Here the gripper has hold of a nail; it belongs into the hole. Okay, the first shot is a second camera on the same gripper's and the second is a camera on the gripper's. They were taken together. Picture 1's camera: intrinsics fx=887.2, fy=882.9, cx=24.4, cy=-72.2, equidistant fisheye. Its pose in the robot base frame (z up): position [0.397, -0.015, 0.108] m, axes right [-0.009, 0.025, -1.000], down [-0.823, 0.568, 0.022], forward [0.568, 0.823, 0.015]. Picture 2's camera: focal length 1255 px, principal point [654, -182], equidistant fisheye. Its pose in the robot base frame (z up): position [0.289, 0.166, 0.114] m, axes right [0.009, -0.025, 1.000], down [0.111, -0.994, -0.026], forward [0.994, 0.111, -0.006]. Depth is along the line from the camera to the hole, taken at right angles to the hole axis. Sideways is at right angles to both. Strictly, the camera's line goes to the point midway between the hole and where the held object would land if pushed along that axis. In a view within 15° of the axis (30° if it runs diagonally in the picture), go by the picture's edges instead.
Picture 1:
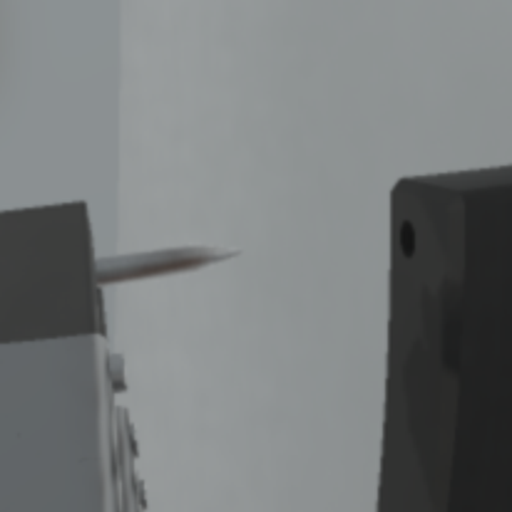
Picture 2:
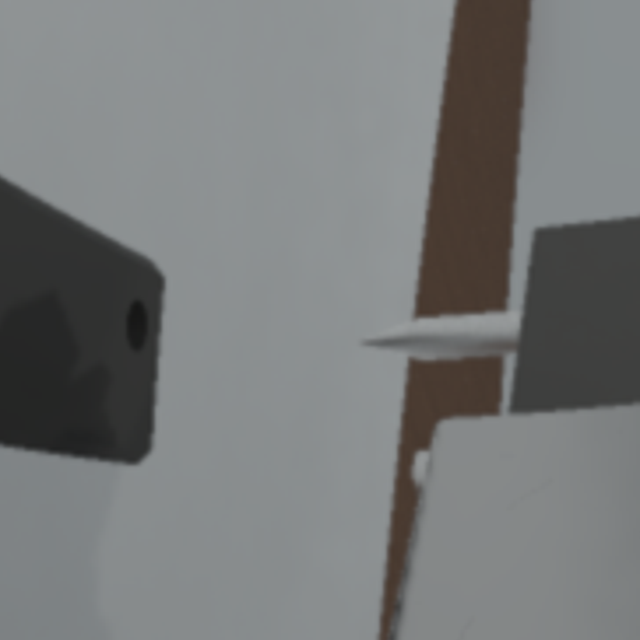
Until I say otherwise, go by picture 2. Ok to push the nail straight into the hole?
Not yet. Swing the nail's tail end 5.3° down in the image and 6.5° away from the camera, pivoting on its leading end. Move the nail 1 mm toward the camera. Then push it straight in.
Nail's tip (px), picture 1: [241, 250]
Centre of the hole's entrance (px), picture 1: [407, 239]
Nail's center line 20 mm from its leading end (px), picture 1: [115, 270]
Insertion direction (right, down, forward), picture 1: [1.00, -0.02, -0.02]
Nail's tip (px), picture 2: [362, 342]
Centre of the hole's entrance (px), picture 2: [137, 325]
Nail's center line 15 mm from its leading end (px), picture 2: [485, 334]
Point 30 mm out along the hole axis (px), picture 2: [375, 341]
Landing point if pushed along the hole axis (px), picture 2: [139, 327]
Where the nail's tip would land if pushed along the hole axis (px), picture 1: [407, 234]
